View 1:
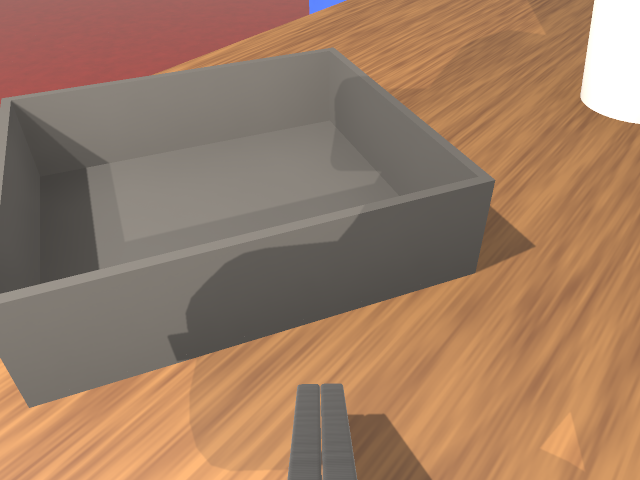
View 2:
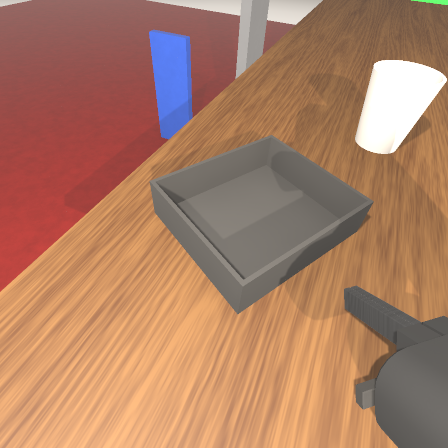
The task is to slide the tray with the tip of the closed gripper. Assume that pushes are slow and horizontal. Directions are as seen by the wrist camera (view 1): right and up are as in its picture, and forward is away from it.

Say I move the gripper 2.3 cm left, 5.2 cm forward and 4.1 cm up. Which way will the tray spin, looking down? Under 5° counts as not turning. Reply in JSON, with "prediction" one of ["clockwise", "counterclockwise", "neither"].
{"prediction": "neither"}

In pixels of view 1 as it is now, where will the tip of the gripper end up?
(255, 257)

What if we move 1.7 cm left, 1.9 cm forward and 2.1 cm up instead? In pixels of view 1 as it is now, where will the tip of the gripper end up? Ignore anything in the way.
(265, 325)

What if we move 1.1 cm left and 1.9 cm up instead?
(280, 345)

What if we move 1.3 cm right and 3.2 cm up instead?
(370, 297)
